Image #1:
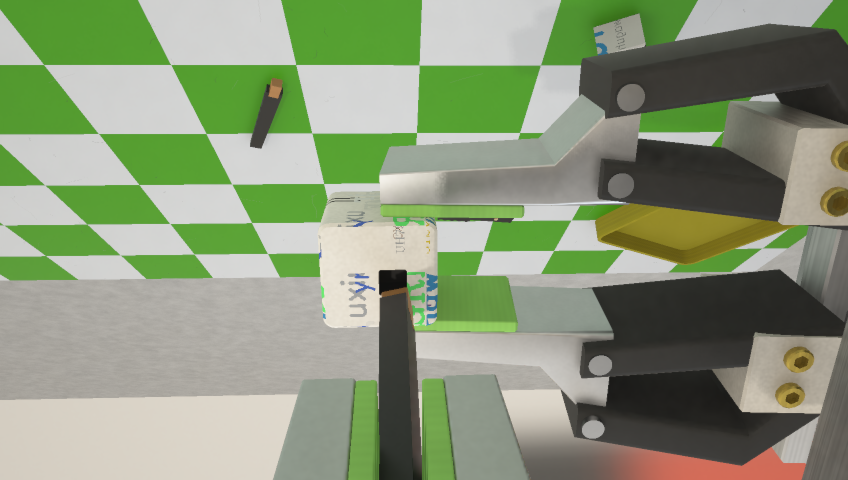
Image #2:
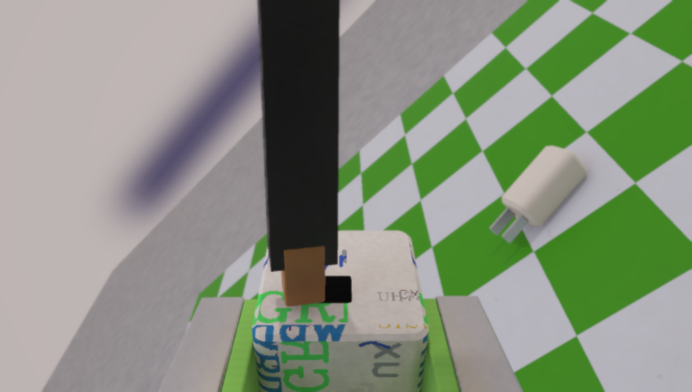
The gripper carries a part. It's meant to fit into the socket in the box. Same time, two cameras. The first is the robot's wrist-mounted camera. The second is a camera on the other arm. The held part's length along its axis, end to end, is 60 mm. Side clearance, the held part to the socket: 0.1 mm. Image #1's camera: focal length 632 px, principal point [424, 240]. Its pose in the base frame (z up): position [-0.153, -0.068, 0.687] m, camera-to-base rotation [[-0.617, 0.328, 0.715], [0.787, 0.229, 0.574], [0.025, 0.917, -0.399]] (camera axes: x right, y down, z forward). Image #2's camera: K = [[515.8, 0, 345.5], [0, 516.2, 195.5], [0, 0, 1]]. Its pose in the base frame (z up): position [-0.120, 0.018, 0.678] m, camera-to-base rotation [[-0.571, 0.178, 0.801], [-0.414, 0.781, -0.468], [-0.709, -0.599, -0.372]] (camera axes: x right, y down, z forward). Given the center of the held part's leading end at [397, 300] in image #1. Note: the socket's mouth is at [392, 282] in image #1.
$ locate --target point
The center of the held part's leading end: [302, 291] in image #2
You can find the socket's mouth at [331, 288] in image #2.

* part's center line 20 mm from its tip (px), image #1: [398, 354]
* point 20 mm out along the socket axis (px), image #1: [393, 336]
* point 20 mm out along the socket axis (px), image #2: [329, 151]
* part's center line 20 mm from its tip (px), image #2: [300, 153]
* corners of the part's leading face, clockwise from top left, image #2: [281, 281], [318, 276], [325, 302], [285, 307]
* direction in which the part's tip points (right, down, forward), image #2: [-0.03, 0.85, 0.53]
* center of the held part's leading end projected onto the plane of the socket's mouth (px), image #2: [302, 293]
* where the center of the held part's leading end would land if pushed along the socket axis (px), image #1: [397, 300]
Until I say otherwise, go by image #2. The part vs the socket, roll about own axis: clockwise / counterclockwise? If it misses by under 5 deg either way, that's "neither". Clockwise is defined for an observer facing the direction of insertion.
counterclockwise
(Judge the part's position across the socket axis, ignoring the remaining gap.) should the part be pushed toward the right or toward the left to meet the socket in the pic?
toward the right
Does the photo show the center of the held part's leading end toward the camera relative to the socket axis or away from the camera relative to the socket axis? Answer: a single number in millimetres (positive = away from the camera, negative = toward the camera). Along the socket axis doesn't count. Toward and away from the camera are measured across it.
-0.5
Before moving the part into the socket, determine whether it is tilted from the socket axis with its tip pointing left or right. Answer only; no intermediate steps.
left
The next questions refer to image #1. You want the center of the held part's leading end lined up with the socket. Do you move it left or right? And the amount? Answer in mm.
0.8 mm left
